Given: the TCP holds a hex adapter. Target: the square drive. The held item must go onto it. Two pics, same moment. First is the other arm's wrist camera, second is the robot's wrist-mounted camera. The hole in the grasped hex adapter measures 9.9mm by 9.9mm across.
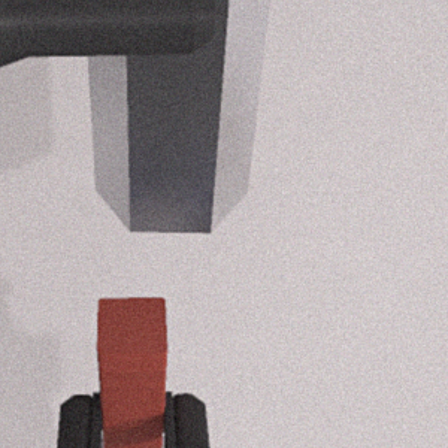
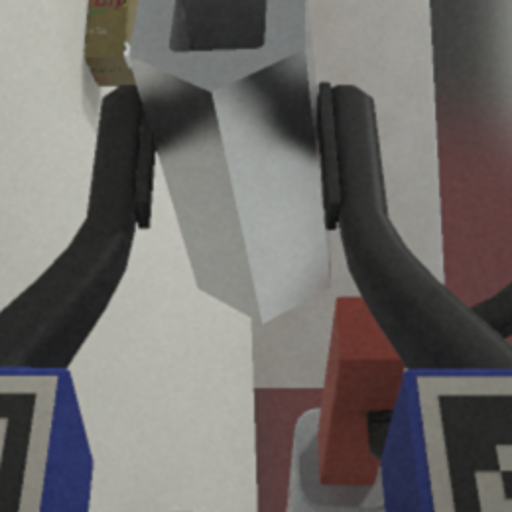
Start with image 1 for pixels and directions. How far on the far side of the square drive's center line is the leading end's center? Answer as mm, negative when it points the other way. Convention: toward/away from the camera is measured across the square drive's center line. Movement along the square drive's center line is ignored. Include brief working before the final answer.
Image 1: leading end at [171, 192], square drive at [131, 324]
Image 2: leading end at [265, 254], square drive at [371, 327]
Let g be the gap along the axis, d the offset away from image 1's camera, and s the offset to the right in image 1
s ≈ 4.9 mm
In image 1 it looks 18.0 mm out along the axis: 0.6 g + 0.8 d - 0.03 s = 18.0
In image 2 it looks -16.0 mm across the axis (right is positive): -0.97 d - 0.23 s = -16.0
Solving: g = 9.8 mm, d = 15.3 mm
Answer: 15.3

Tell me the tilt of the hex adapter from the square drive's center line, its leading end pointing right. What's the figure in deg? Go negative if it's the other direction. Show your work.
Leading end at [171, 192]
10 mm back along its center line: [172, 128]
If it were straight, that would be at [173, 134]
The difference has a component of 1.0 px left
At about 7.87 px/mm, that's 1.0 / 7.87 = 0.1 mm
Its rear end leans asin(0.1 / 10) = 1° that way, so its leading end points right
Answer: 1

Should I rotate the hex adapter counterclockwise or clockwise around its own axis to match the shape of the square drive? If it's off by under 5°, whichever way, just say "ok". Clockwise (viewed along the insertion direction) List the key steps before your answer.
Across its leading end, its midline runs from [100, 192] to [242, 193]
Matched to the square drive, that would run from [100, 194] to [242, 191]
So it's rolled about 3° clockwise
Answer: ok

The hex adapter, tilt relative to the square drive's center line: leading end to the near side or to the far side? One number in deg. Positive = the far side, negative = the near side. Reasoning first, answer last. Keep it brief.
If it were straight, the hex adapter would be seen about 47° from end-on
It's seen about 54° from end-on
Its rear end leans 54 - 47 = 7° to the far side, so its leading end points to the near side
Answer: -7

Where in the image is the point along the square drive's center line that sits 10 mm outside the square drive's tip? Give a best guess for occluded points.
[131, 276]

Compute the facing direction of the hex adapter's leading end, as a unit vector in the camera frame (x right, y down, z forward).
[0.03, 0.69, 0.72]

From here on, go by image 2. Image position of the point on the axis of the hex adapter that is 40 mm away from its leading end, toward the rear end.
[228, 62]

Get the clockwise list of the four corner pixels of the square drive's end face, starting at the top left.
[335, 296], [401, 296], [409, 359], [340, 359]

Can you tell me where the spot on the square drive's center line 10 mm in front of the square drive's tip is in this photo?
[378, 291]

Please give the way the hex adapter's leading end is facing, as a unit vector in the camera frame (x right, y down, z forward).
[0.12, 0.71, 0.70]

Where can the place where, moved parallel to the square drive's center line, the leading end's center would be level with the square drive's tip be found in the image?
[264, 291]

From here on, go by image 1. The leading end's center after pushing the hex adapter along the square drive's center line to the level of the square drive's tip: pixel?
[168, 243]
